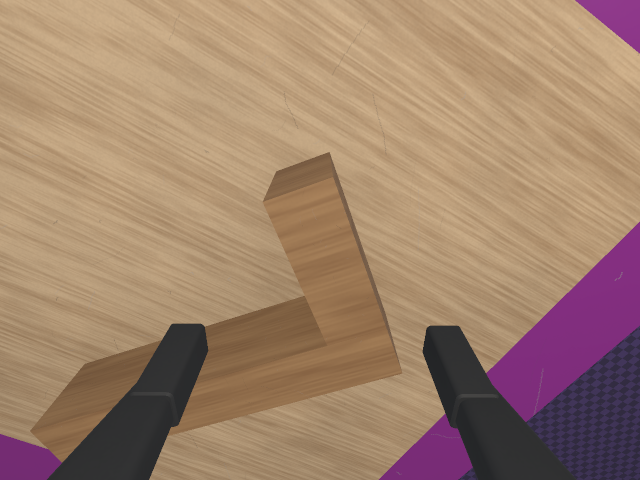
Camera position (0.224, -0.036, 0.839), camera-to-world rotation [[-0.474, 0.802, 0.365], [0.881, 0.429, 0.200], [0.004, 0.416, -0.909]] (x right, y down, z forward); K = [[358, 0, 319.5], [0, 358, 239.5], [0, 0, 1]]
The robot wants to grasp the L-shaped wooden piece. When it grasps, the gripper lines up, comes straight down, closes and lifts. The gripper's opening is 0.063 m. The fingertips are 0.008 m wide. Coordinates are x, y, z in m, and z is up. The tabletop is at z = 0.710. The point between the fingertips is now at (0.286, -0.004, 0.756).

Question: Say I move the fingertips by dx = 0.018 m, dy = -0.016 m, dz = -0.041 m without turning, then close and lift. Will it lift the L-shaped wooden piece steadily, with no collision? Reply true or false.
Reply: false

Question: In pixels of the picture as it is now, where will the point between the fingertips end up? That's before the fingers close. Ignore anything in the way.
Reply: (260, 287)
